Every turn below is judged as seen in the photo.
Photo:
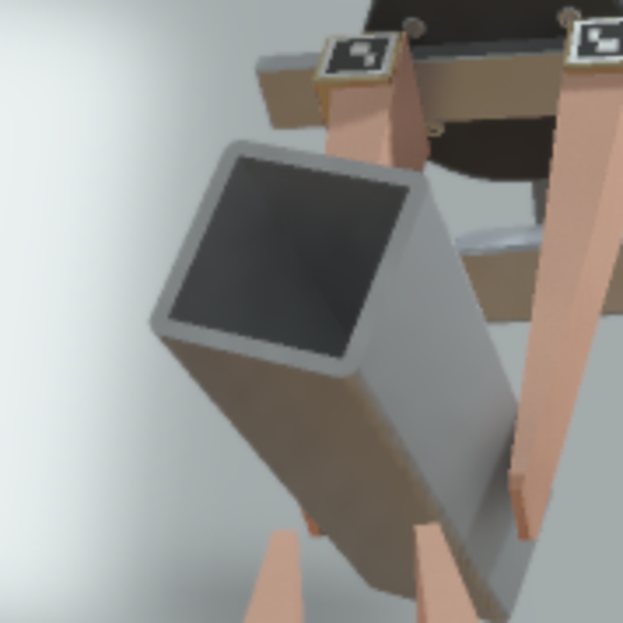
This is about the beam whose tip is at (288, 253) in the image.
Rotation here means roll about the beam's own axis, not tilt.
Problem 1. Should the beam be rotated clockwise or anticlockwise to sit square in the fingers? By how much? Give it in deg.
anticlockwise, 15 degrees

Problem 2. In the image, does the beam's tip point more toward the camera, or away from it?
toward

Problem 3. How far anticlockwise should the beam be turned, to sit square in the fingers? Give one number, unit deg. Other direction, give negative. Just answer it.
+15
